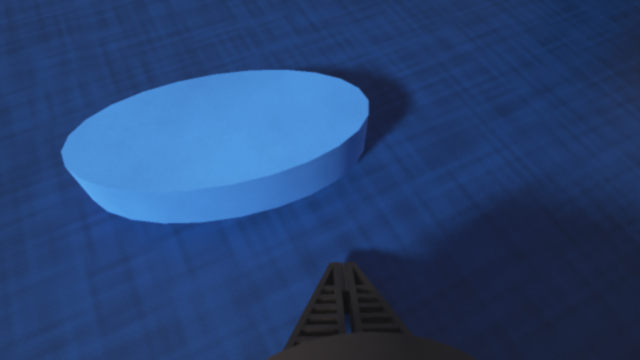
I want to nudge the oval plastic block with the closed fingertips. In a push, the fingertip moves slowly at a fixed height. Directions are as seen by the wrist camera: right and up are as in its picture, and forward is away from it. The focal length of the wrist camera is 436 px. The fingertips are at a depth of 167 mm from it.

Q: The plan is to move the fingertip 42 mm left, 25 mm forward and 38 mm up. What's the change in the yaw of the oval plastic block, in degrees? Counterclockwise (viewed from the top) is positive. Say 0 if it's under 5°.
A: 0
